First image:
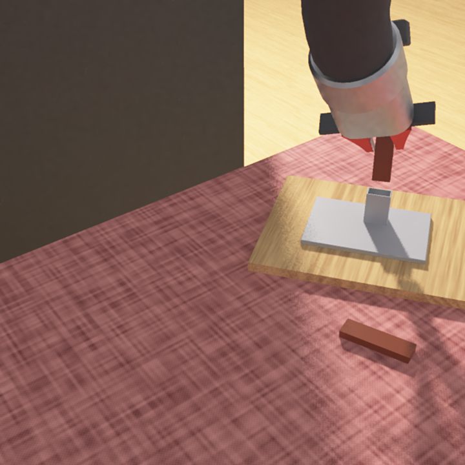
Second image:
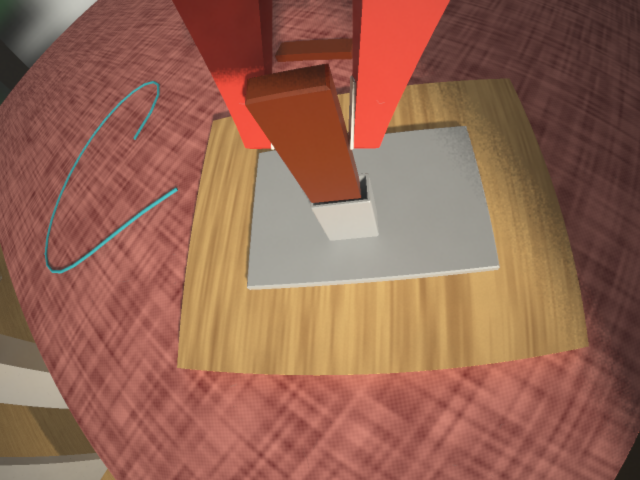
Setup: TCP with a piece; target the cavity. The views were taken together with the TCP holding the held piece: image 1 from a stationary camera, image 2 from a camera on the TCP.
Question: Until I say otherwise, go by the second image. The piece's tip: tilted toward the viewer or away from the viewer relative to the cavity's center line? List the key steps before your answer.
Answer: If it were straight, the piece would be seen about 32° from end-on
It's seen about 24° from end-on
Its rear end leans 32 - 24 = 8° toward the viewer, so its tip points away from the viewer
Answer: Away

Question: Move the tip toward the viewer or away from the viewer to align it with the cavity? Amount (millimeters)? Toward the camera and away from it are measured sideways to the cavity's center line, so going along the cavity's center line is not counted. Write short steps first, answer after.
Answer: The second image: tip at (335, 191), cavity at (339, 190)
The first image: tip at (381, 180), cavity at (379, 192)
Let g be the gap along the axis, d the offset away from the second image's camera, and s the offset to the right in the second image
s ≈ -1.6 mm
In the second image it looks 0.0 mm out along the axis: 0.53 g + 0.85 d + 0.01 s = 0.0
In the first image it looks 11.6 mm out along the axis: 0.84 g - 0.52 d - 0.13 s = 11.6
Solving: g = 9.8 mm, d = -6.1 mm
Answer: 6.1 mm away
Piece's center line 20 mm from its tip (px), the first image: (383, 161)
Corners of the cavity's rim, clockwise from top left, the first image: (369, 187), (391, 190), (389, 196), (367, 193)
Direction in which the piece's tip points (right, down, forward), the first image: [0.00, 0.89, 0.46]
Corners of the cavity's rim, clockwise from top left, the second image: (313, 181), (365, 175), (367, 199), (313, 205)
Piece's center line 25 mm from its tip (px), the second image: (322, 160)
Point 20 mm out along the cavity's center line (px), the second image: (328, 161)
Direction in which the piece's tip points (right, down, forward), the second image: [0.21, 0.25, 0.95]
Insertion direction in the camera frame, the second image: [0.24, 0.38, 0.89]
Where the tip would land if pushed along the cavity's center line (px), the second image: (340, 204)
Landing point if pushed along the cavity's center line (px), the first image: (379, 188)

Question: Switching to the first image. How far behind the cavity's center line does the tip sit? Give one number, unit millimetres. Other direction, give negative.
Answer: 6.4
